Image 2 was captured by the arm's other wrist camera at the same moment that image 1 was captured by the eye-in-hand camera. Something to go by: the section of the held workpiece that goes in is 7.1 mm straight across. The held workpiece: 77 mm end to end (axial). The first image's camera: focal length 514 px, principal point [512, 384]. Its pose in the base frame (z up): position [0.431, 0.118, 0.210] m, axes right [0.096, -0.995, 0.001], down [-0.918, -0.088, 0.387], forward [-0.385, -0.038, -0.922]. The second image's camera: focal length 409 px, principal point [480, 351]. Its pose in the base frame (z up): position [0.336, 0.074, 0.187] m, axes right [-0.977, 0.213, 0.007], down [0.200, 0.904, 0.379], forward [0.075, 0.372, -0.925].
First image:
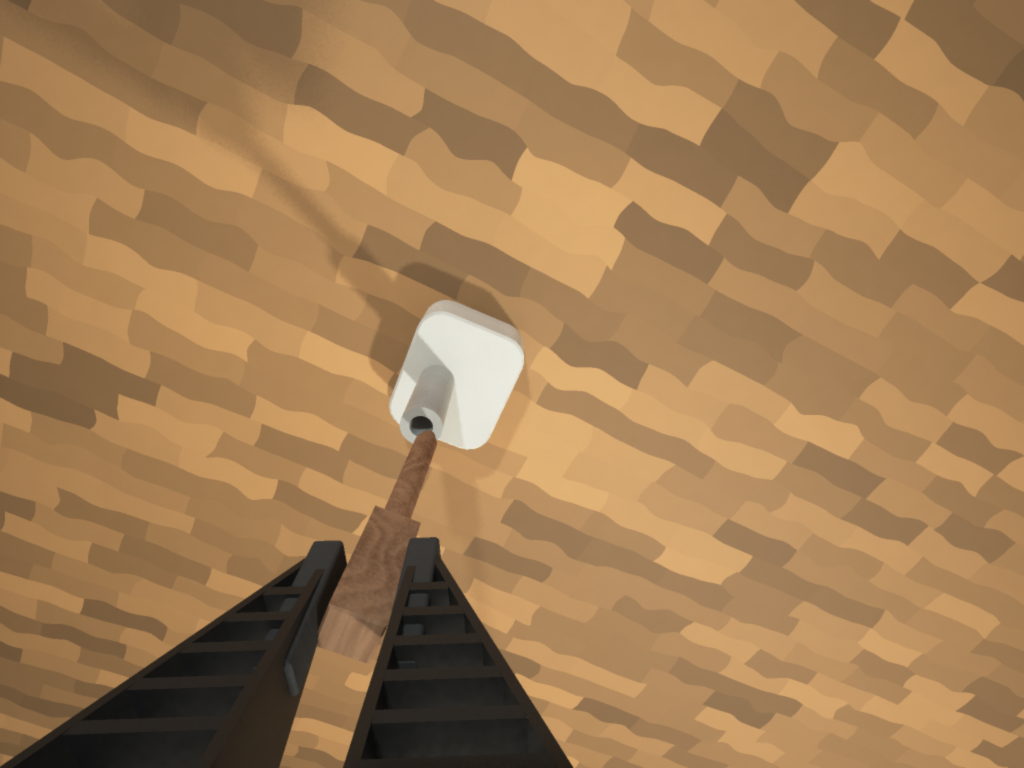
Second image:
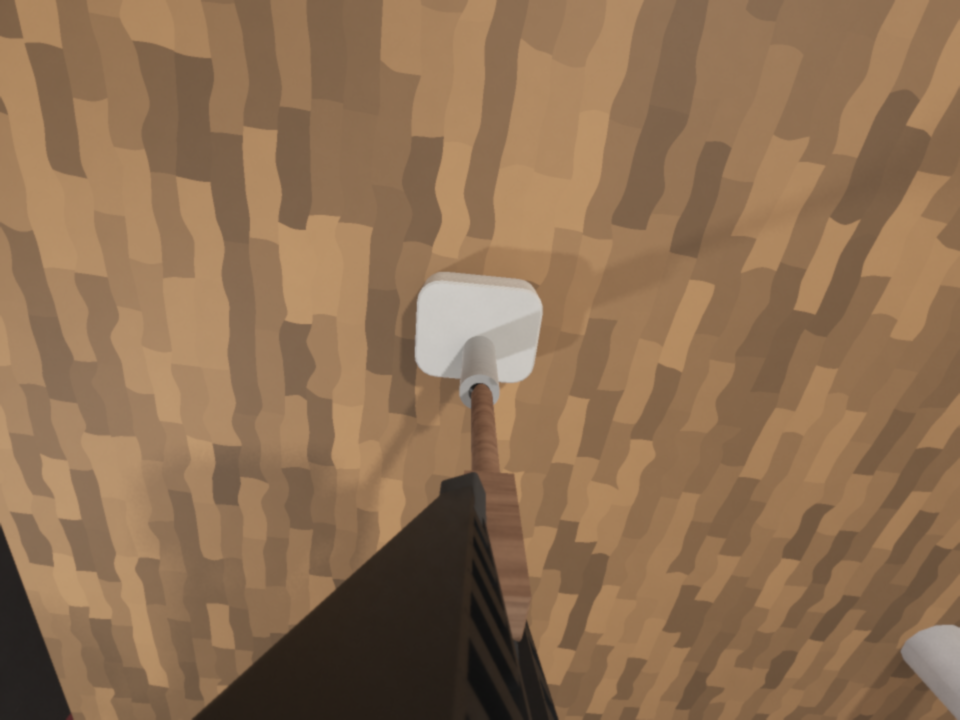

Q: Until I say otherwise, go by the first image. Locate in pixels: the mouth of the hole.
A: [421, 426]
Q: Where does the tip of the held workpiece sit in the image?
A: [428, 436]
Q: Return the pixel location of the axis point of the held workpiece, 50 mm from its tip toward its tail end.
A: [387, 538]
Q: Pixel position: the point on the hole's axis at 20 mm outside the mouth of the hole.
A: [410, 458]
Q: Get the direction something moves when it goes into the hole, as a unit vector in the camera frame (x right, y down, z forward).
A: [0.00, -0.39, 0.92]
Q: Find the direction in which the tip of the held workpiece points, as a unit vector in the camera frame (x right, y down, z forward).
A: [0.04, -0.39, 0.92]
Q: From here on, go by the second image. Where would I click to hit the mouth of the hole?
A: [479, 392]
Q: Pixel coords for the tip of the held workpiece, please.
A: [481, 389]
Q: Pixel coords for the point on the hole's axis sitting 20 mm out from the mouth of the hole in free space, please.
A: [479, 423]
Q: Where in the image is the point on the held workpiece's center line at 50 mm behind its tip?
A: [486, 498]
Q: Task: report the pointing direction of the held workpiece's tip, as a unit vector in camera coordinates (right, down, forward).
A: [-0.02, -0.42, 0.91]
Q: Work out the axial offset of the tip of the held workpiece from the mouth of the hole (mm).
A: 3.6 mm
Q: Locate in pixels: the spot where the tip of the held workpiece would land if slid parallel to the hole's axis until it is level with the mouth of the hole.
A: [481, 384]
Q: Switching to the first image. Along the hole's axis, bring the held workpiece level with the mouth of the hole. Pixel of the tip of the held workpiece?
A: [430, 430]
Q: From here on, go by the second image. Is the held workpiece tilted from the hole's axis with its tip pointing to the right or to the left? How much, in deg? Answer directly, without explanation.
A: left, 1°
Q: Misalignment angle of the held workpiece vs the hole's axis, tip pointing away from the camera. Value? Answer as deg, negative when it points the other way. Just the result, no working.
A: -2
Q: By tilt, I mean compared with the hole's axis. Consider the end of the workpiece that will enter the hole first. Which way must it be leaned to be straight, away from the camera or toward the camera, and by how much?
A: Away from the camera, 2°
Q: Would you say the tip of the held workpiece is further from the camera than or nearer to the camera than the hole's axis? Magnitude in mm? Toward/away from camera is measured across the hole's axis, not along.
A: nearer, 3.2 mm
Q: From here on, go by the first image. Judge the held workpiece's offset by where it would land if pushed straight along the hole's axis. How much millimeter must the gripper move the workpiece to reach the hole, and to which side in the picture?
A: 3.2 mm to the left
